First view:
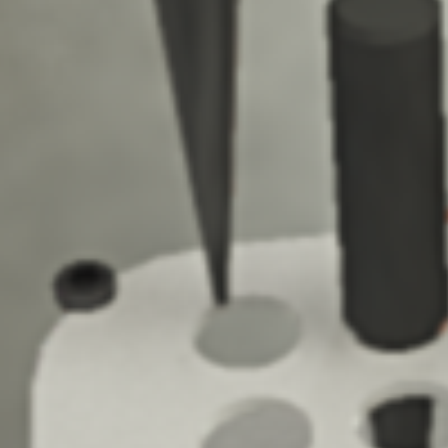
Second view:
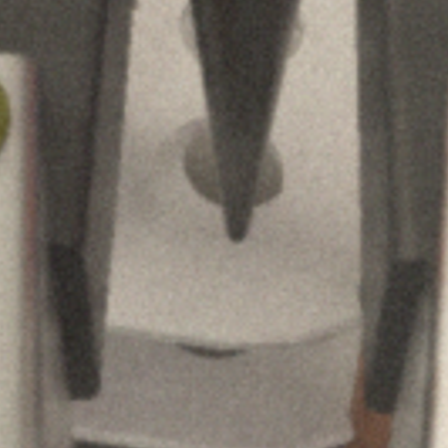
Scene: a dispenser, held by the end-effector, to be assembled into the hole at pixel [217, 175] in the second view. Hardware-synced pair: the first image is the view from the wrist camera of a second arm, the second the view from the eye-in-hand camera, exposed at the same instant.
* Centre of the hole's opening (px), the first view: (247, 331)
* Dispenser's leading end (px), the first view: (221, 300)
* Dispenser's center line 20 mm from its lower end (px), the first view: (208, 146)
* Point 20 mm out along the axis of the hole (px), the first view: (235, 176)
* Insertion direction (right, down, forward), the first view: [-0.01, 0.86, 0.51]
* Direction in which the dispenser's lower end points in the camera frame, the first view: [-0.01, 0.86, 0.51]
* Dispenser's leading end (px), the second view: (237, 232)
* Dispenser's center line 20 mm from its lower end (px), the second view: (241, 103)
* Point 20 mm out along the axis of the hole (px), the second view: (219, 43)
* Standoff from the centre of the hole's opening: 0 mm
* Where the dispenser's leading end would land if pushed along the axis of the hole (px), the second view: (237, 232)
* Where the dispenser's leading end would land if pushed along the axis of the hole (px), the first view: (221, 301)
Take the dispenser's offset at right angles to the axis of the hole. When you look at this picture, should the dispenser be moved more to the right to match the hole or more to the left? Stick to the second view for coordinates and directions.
left
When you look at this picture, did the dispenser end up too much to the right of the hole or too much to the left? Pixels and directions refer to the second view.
right
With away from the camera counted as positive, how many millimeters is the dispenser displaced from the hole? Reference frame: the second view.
-5 mm
